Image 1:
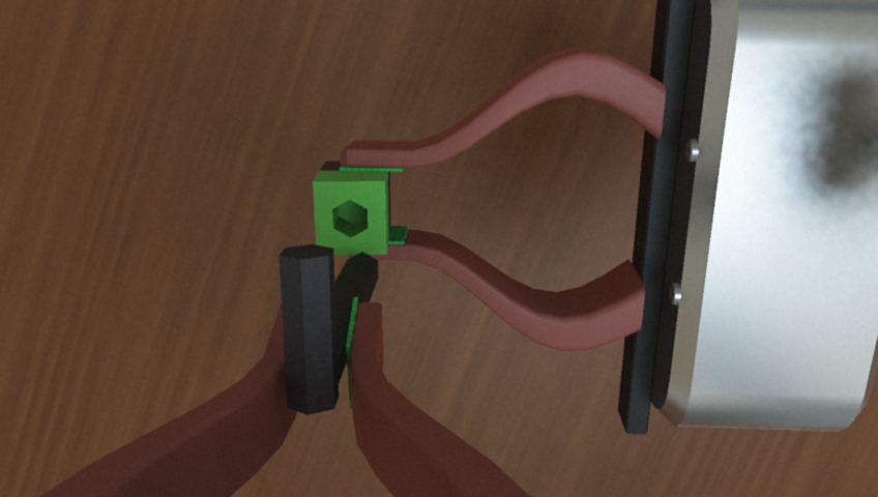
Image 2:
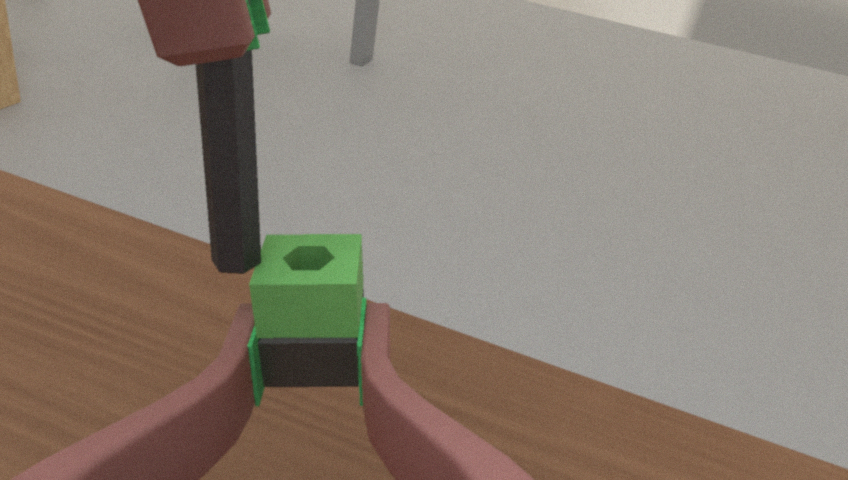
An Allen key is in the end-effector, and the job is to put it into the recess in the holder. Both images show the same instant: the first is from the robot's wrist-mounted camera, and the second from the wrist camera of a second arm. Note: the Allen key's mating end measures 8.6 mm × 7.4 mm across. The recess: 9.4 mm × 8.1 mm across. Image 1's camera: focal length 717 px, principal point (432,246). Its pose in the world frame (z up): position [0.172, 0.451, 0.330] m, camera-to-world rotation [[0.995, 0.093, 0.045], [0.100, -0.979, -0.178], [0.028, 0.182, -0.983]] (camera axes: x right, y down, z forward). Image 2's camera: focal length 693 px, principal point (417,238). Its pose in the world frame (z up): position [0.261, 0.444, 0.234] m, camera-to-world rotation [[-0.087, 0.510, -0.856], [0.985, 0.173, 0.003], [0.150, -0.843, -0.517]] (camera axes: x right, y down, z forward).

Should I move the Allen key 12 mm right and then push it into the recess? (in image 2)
No. Tilt the Allen key's back end 4° left and 2° towards the camera, pivoting on its tip. Then make that move, and push it straight in.
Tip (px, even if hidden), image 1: (363,268)
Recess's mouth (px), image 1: (350,218)
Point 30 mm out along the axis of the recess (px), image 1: (334,263)
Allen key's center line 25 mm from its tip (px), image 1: (346,304)
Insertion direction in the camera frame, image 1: [-0.01, -0.32, 0.95]
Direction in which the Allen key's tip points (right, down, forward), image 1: [0.04, -0.26, 0.96]
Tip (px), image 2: (236,264)
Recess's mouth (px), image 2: (308,257)
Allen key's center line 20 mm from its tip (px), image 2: (229,155)
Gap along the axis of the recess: 0 mm
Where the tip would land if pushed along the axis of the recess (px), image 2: (237,266)
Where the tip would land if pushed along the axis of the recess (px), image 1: (363,267)
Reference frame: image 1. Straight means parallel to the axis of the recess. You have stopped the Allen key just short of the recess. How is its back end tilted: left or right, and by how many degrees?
Left, 4°
